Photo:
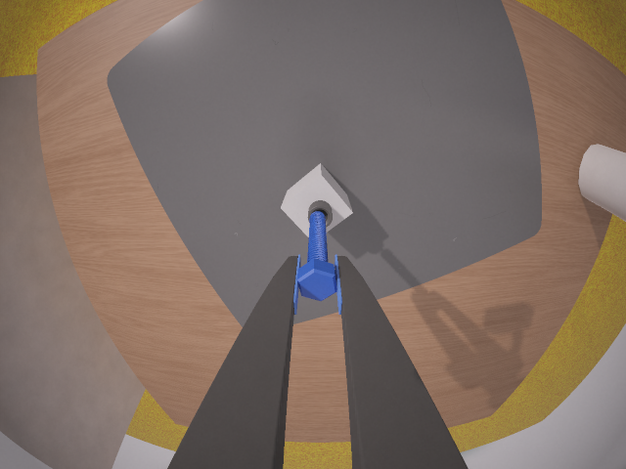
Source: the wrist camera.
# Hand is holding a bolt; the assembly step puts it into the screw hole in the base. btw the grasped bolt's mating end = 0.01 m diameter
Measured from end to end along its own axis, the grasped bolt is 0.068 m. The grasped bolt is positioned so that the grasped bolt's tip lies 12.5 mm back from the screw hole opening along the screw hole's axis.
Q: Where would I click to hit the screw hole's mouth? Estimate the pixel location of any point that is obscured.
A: [320, 217]
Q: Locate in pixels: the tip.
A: [317, 218]
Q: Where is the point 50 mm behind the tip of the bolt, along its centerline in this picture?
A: [317, 263]
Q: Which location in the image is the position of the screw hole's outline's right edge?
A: [327, 217]
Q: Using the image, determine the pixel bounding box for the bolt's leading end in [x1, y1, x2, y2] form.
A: [310, 211, 325, 224]
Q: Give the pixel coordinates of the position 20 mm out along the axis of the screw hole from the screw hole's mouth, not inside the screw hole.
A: [320, 229]
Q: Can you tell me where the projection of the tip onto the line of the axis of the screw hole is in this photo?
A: [320, 224]
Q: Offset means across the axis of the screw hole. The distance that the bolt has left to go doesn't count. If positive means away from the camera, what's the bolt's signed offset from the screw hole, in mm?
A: -4.8 mm
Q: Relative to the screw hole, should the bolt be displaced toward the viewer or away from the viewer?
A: Away from the viewer
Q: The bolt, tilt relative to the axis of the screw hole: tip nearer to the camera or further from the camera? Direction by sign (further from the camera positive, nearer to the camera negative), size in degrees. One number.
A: -2
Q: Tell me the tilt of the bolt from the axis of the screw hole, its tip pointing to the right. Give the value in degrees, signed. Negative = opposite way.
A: 0
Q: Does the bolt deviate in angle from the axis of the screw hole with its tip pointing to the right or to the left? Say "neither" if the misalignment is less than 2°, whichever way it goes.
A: neither
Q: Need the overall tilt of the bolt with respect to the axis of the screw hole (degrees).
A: 2°
